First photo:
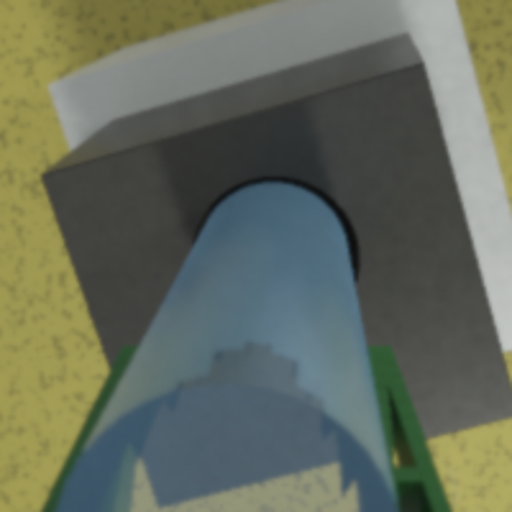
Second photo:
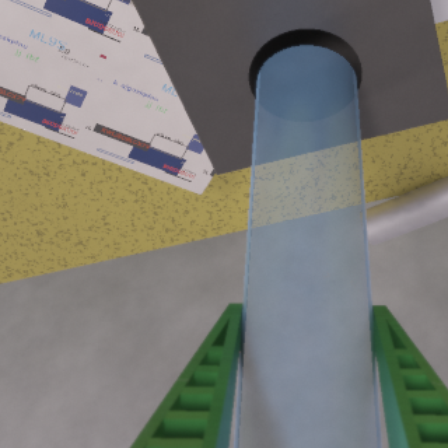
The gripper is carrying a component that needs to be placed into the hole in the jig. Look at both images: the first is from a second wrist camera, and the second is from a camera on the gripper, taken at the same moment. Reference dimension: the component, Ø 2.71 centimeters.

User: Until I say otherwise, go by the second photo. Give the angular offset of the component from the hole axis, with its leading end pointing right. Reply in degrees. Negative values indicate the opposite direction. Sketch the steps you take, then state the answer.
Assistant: Leading end at (306, 83)
50 mm back along its center line: (307, 225)
If it were straight, that would be at (316, 213)
The difference has a component of 10.1 px left
At about 4.41 px/mm, that's 10.1 / 4.41 = 2.3 mm
Its back end leans asin(2.3 / 50) = 3° that way, so its leading end points right
Final answer: 3

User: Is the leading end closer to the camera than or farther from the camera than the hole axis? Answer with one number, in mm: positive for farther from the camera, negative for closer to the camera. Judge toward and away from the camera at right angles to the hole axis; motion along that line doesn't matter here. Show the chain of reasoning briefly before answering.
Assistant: The second photo: leading end at (306, 83), hole at (305, 77)
The first photo: leading end at (273, 256), hole at (275, 259)
Let g be the gap along the axis, d the offset away from the second photo's camera, and s the offset to the right in the second photo
s ≈ 0.3 mm
In the second photo it looks 1.5 mm out along the axis: 0.58 g + 0.81 d = 1.5
In the first photo it looks -0.4 mm out along the axis: 0.27 g - 0.91 d + 0.3 s = -0.4
Solving: g = 1.3 mm, d = 0.9 mm
Final answer: 0.9

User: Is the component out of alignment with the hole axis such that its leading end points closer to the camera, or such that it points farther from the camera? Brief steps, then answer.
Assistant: If it were straight, the component would be seen about 36° from end-on
It's seen about 40° from end-on
Its back end leans 40 - 36 = 4° farther from the camera, so its leading end points closer to the camera
Final answer: Closer
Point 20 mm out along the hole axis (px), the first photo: (267, 290)
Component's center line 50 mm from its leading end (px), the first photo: (263, 319)
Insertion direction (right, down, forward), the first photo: [0.04, -0.26, 0.97]
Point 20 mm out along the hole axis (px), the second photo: (308, 123)
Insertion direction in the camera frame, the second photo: [-0.02, -0.67, 0.74]
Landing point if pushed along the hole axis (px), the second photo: (306, 80)
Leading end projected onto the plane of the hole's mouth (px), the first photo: (273, 254)

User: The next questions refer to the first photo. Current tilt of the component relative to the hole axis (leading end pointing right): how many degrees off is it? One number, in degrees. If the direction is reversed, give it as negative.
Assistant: -1
